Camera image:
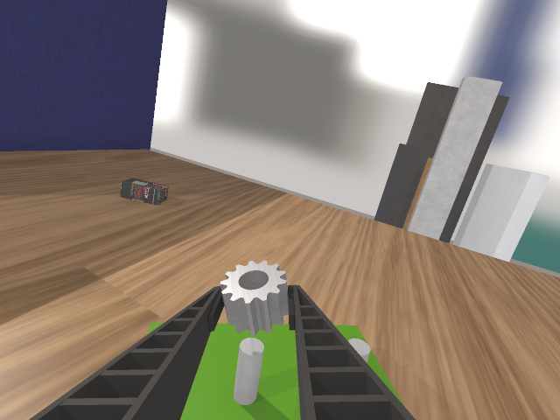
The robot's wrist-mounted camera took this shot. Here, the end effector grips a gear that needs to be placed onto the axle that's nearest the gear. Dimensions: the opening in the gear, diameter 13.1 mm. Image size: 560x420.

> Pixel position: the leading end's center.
(258, 310)

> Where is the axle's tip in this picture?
(251, 346)

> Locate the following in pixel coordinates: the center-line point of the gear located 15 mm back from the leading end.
(254, 284)

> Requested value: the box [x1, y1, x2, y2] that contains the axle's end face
[239, 337, 264, 355]

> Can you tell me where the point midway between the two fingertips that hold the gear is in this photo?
(257, 292)

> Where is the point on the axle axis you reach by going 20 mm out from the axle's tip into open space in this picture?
(257, 309)

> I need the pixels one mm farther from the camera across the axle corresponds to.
1.5

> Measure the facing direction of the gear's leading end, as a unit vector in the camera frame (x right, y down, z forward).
[0.09, 0.90, 0.43]

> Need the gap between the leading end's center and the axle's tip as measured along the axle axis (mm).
19.5 mm

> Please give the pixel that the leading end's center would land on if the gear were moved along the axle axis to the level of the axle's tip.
(253, 345)

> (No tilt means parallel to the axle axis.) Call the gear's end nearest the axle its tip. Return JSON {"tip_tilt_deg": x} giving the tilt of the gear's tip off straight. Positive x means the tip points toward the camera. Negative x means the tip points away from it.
{"tip_tilt_deg": -9}

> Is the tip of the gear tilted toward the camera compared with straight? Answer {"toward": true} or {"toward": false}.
{"toward": false}

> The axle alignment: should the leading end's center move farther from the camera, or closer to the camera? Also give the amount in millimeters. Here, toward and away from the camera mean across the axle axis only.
closer, 0.5 mm

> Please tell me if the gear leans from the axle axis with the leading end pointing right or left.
right

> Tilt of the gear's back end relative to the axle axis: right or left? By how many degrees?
left, 13 deg
